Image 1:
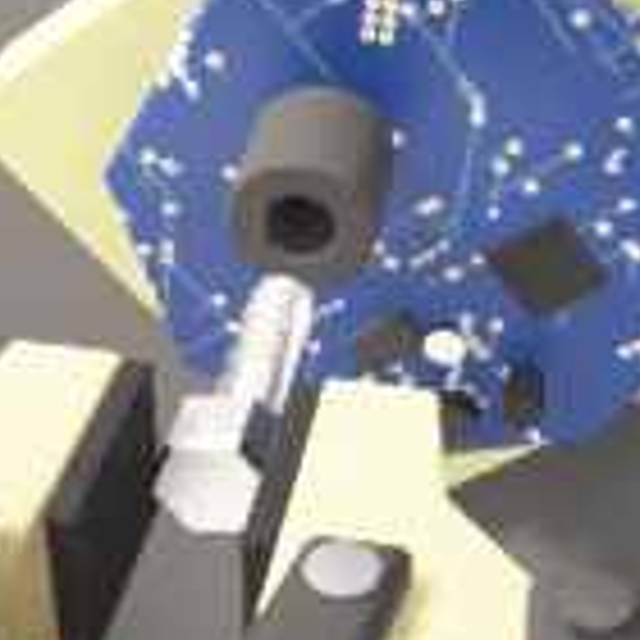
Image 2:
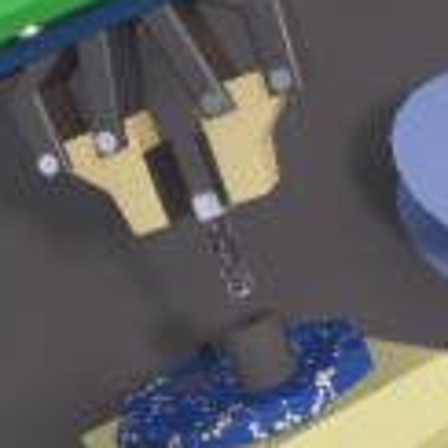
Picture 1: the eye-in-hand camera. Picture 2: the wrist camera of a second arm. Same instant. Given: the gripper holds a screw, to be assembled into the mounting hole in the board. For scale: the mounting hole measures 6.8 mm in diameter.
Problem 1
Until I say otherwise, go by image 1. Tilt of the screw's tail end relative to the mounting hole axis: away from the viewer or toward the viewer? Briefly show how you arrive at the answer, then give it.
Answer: Tip at (283, 302)
20 mm back along its center line: (230, 445)
If it were straight, that would be at (238, 454)
The difference has a component of 6.4 px toward the viewer
At about 9.06 px/mm, that's 6.4 / 9.06 = 0.7 mm
Its tail end leans asin(0.7 / 20) = 2° that way, so its tip points away from the viewer
=> Toward
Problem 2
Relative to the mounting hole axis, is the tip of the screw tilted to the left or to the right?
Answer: Right
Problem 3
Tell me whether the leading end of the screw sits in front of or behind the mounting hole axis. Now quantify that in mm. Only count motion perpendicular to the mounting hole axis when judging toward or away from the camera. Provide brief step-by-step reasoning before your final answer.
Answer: Image 1: tip at (283, 302), mounting hole at (299, 229)
Image 2: tip at (243, 291), mounting hole at (245, 320)
Let g be the gap along the axis, d the offset away from image 1's camera, and s the offset to the right in image 1
s ≈ 0.6 mm
In image 1 it looks 6.9 mm out along the axis: 0.58 g + 0.81 d = 6.9
In image 2 it looks 6.5 mm out along the axis: 0.97 g + 0.19 d + 0.12 s = 6.5
Solving: g = 5.8 mm, d = 4.4 mm
=> Behind, 4.4 mm
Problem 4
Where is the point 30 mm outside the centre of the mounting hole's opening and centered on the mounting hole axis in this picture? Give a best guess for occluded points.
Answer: (231, 452)
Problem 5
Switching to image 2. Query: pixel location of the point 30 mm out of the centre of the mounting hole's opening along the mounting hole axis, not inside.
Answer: (197, 198)
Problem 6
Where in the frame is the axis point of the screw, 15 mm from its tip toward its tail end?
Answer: (220, 231)
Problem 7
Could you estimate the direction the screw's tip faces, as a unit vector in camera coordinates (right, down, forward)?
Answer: [0.35, 0.89, 0.28]
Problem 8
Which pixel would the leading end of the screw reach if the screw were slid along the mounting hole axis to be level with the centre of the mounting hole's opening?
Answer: (251, 314)
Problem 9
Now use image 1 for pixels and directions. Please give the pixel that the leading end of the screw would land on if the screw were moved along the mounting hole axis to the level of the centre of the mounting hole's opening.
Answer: (294, 266)
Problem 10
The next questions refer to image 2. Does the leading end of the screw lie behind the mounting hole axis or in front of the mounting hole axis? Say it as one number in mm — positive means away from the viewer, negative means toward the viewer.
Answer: 4.0
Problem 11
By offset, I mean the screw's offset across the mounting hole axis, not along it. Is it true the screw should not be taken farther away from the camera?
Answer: Yes
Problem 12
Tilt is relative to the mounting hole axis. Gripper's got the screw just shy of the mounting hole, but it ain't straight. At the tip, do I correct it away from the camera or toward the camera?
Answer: Toward
